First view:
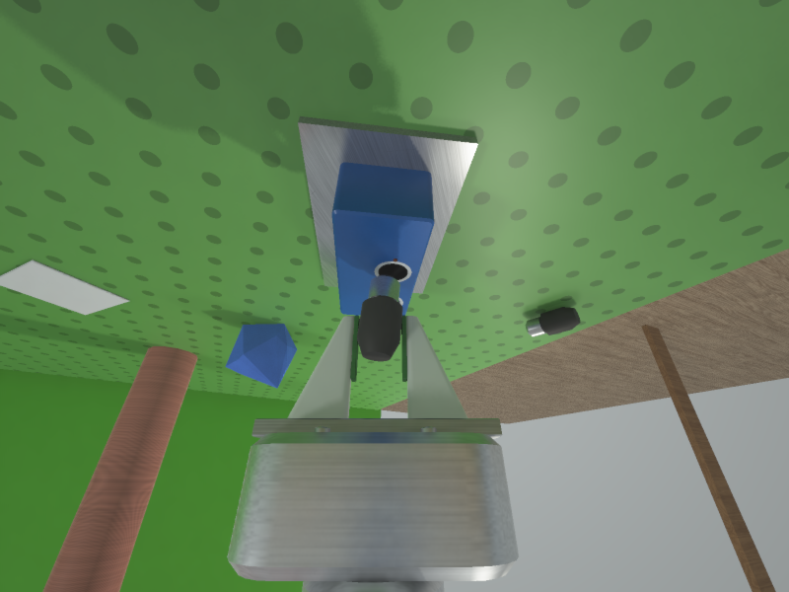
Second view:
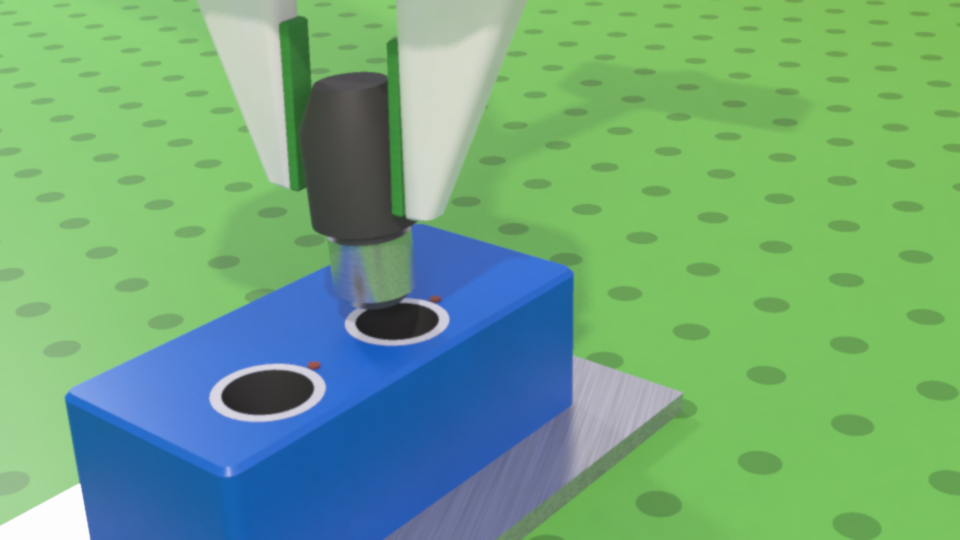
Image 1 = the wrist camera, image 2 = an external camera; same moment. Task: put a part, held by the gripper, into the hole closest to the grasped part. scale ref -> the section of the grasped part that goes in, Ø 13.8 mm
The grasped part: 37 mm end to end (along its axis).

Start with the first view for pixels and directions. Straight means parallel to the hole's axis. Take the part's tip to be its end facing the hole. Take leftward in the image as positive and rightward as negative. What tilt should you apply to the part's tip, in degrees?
4°
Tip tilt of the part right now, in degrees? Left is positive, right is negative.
-4°
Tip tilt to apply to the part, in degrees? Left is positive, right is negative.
+4°
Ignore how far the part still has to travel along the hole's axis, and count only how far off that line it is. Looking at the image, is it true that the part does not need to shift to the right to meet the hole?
No
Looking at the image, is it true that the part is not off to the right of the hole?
Yes
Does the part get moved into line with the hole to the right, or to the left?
right
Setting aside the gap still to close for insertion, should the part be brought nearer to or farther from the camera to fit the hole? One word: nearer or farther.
nearer
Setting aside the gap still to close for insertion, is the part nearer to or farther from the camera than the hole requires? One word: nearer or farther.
farther
